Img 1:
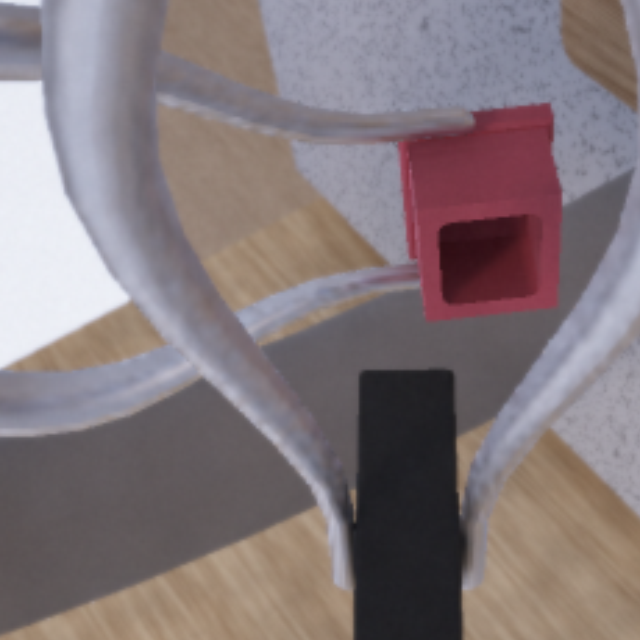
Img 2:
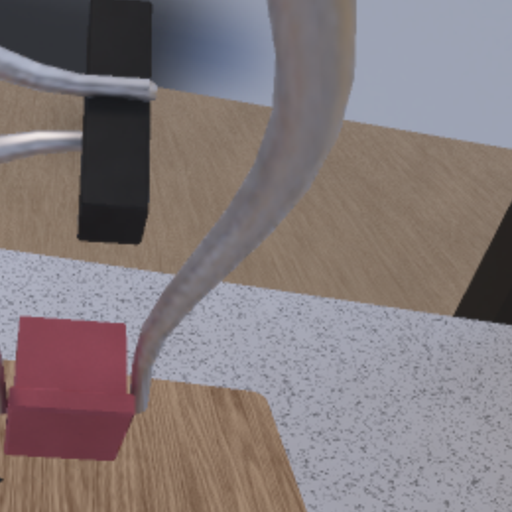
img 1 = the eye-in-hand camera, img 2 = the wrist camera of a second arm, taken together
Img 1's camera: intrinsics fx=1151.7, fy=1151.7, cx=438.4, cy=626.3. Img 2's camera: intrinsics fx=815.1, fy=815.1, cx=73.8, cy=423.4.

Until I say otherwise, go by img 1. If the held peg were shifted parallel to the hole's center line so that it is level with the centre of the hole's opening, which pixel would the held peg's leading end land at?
x=396, y=307
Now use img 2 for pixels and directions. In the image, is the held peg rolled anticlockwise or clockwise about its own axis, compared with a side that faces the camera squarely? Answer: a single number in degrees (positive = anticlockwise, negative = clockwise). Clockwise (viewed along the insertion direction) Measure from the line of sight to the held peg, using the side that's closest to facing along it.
+4
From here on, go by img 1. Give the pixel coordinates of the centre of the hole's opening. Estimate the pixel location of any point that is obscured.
x=490, y=261
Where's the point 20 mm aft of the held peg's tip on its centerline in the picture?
x=407, y=493
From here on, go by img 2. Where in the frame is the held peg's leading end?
x=111, y=226
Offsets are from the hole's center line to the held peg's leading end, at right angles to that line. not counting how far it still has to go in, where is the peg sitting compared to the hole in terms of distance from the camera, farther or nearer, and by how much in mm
nearer, 16.2 mm
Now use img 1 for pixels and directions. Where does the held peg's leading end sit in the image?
x=407, y=400
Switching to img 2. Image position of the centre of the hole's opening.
x=67, y=346
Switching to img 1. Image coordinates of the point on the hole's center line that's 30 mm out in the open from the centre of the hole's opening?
x=514, y=384
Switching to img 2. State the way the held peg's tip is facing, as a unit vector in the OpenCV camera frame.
[-0.04, 0.94, -0.33]
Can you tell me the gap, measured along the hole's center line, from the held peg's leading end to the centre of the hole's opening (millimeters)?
23.1
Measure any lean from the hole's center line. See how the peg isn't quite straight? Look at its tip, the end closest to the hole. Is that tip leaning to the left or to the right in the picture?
Left
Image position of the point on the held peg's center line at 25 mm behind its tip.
x=114, y=138
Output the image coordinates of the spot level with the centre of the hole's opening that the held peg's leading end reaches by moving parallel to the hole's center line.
x=112, y=310
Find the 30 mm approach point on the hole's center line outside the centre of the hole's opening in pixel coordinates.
x=70, y=243
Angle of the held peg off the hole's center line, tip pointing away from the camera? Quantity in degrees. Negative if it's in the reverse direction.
+5
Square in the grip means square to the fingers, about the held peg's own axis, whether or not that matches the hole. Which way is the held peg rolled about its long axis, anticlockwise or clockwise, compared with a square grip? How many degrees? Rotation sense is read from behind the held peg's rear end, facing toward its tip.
0 degrees
